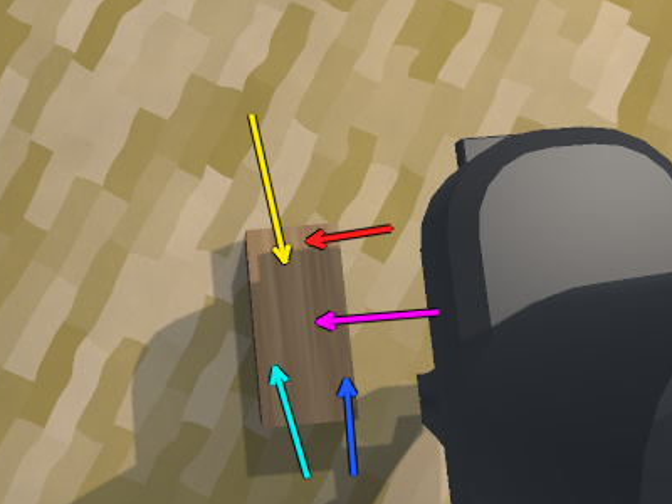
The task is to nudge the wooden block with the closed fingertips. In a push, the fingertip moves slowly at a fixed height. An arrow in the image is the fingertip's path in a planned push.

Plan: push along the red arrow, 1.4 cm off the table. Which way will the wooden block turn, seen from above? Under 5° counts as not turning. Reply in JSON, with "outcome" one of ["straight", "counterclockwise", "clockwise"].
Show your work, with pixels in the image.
The push goes from [389, 228] to [309, 241].
In the image, it goes mostly left.
The center of mass is at [297, 323].
The push's line passes above the center of mass.
Pushing left, above the center of mass, turns it counterclockwise.
Answer: {"outcome": "counterclockwise"}
